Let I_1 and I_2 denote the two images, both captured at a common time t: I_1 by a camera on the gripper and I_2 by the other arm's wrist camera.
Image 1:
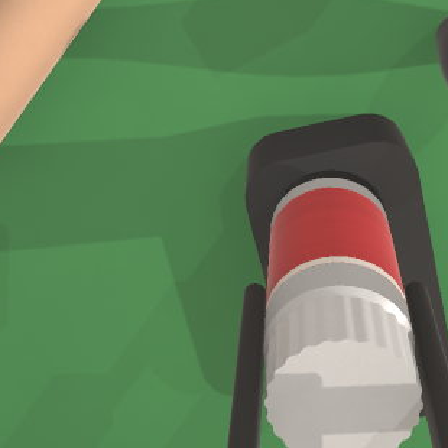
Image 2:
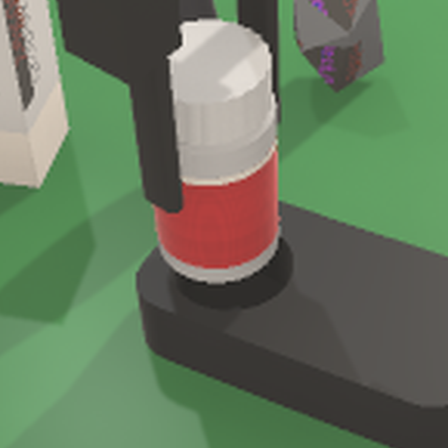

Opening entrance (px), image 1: [329, 223]
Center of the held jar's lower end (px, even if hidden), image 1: [329, 225]
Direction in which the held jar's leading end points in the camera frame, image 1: [0.01, -0.31, 0.95]
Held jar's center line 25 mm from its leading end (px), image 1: [333, 285]
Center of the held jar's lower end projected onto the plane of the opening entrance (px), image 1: [326, 212]
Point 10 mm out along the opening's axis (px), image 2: [230, 236]
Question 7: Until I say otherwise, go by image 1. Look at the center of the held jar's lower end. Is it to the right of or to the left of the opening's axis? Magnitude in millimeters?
0 mm
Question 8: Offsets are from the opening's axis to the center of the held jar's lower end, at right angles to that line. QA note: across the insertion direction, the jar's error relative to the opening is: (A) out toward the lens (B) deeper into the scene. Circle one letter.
A
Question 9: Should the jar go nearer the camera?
No
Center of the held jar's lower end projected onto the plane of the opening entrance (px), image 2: [220, 260]
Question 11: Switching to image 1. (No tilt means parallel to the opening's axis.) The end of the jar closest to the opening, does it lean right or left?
It leans right.
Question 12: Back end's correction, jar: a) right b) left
a
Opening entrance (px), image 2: [232, 264]
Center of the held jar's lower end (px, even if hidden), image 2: [218, 241]
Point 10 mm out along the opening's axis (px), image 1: [332, 242]
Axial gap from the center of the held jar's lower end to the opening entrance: 7 mm
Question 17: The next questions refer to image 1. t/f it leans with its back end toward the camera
false
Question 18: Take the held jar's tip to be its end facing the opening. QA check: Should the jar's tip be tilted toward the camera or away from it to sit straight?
The tip should be tilted 2° away from the camera.
